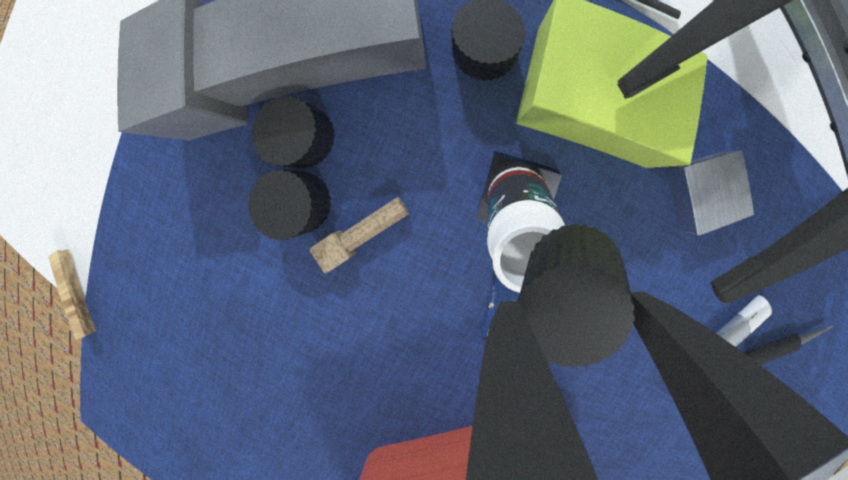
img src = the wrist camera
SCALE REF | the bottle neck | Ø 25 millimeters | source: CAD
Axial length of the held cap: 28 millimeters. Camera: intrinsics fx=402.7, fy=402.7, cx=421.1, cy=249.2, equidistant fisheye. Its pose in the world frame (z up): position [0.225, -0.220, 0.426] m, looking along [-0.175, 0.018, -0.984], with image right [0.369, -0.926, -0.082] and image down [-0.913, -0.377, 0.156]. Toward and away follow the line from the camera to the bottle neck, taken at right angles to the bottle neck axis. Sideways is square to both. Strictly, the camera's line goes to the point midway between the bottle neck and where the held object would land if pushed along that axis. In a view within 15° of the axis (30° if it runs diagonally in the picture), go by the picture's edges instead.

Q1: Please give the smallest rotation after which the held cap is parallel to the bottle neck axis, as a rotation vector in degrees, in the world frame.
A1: [10, 2, 3]
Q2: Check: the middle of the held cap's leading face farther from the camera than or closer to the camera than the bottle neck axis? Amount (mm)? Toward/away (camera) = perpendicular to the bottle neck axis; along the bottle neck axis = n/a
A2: 5.6 mm farther
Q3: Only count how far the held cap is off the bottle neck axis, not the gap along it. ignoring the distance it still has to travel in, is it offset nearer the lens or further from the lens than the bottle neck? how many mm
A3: further from the lens, 5.6 mm
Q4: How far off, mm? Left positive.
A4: -12.7 mm
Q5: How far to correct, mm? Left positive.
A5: 12.7 mm
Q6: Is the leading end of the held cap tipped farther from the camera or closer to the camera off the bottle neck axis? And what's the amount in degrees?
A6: 6° farther
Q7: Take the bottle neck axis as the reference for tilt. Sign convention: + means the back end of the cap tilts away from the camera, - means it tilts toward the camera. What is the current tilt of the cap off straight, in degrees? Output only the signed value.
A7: -6
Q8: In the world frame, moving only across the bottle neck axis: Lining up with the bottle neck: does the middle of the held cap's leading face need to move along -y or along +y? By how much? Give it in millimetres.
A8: 13.1 mm +y
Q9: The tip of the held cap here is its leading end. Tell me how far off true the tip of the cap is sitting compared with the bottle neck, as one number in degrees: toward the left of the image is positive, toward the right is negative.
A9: -10°
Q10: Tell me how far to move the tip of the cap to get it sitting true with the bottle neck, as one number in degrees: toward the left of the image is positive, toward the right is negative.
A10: 10°
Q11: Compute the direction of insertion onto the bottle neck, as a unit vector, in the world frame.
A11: [0.30, 0.04, -0.95]
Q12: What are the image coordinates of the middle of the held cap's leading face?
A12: [575, 270]
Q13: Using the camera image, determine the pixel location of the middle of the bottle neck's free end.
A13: [531, 261]
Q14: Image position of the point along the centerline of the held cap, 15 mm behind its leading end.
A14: [575, 294]
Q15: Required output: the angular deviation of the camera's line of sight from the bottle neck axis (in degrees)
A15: 28
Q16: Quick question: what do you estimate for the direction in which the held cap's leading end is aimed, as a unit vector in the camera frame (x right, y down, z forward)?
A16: [0.34, -0.39, 0.85]
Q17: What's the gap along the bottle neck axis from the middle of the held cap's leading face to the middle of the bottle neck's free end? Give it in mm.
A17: 4.1 mm
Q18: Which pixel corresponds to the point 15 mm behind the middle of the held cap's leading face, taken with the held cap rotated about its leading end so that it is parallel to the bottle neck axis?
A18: [585, 296]
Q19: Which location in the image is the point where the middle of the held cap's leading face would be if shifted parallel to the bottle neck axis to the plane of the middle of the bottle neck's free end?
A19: [573, 264]
